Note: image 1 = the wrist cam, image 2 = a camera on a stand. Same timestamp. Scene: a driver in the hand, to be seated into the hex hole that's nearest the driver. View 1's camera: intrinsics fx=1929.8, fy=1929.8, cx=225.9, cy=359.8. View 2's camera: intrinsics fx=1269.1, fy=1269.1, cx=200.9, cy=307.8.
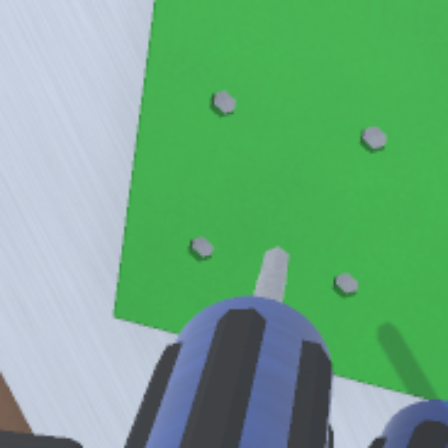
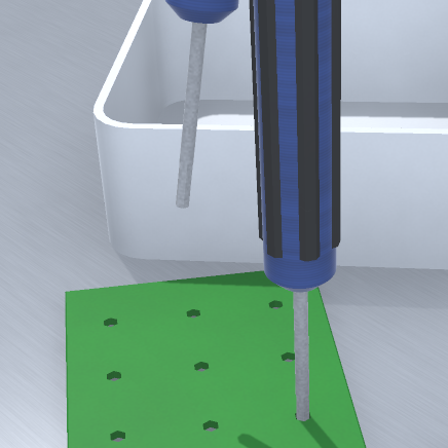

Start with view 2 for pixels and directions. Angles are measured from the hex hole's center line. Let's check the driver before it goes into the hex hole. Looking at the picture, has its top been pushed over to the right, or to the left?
Right

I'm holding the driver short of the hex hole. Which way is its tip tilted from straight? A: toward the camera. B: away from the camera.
A

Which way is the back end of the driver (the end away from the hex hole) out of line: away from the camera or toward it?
Away from the camera

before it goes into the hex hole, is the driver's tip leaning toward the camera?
yes

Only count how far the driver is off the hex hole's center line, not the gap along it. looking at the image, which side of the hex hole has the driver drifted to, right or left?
left
